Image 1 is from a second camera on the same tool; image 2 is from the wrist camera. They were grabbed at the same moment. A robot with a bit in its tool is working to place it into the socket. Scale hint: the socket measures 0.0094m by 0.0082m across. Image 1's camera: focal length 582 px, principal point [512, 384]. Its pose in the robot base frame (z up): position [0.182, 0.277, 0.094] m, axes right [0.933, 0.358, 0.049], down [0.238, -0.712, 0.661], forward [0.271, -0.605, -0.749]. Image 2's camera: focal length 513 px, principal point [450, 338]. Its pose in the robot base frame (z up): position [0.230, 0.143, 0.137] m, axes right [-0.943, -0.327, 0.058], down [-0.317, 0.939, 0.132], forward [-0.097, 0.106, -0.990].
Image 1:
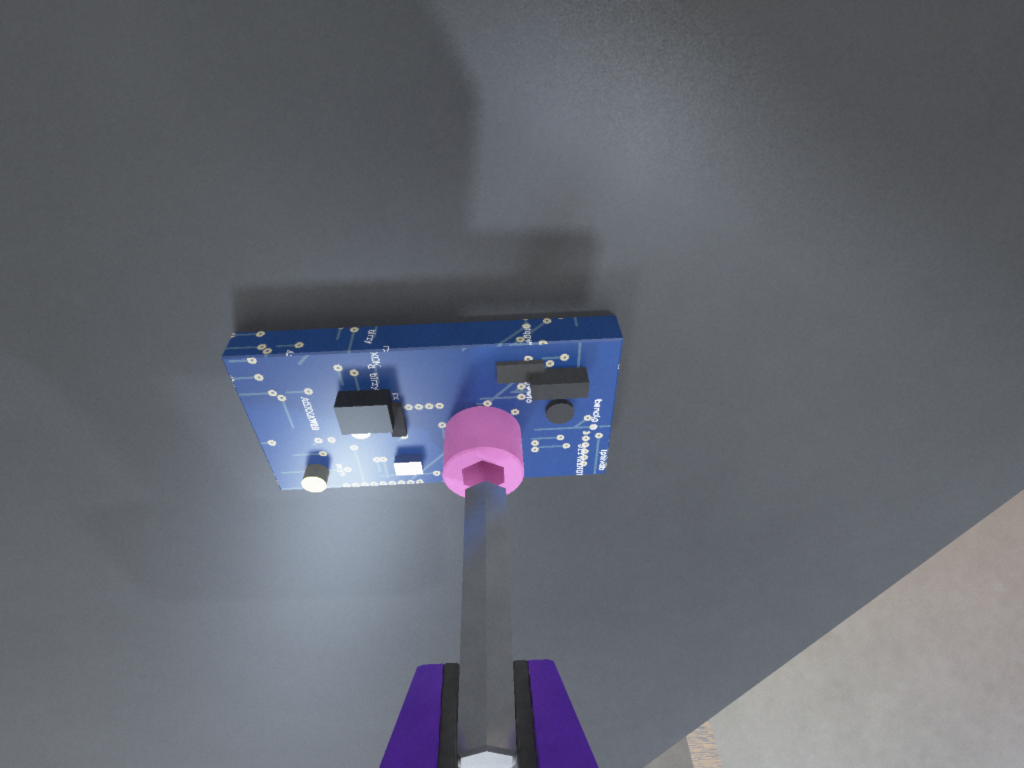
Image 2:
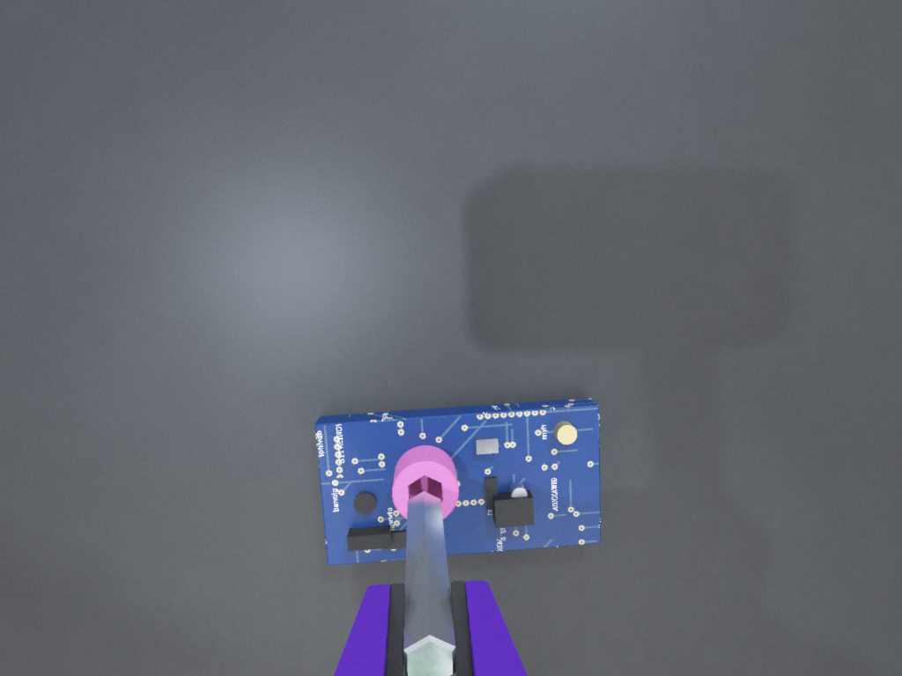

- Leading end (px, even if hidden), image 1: [485, 494]
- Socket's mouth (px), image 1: [483, 476]
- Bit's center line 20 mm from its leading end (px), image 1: [486, 589]
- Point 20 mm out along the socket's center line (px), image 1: [484, 567]
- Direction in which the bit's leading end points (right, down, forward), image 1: [-0.04, -0.62, 0.78]
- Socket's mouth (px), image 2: [425, 493]
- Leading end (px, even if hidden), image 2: [424, 507]
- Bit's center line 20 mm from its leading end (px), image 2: [426, 560]
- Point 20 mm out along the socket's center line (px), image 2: [426, 536]
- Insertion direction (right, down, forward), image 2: [-0.06, -0.13, 0.99]
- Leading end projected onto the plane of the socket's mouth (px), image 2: [424, 497]
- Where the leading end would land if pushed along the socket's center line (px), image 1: [485, 472]
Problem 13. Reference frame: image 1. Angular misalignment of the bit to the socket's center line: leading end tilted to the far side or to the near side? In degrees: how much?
3° to the far side
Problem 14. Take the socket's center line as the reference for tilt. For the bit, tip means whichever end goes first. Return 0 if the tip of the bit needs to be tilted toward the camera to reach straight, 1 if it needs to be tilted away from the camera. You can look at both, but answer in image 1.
0
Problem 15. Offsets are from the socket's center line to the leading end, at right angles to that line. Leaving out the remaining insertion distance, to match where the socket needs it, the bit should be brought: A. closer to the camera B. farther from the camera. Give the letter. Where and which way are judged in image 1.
B
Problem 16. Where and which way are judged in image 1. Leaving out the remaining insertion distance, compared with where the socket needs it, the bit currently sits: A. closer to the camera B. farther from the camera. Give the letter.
A
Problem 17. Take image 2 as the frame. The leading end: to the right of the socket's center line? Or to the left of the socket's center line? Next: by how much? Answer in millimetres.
0.4 mm left
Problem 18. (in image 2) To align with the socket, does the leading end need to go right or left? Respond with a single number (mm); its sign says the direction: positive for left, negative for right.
-0.4
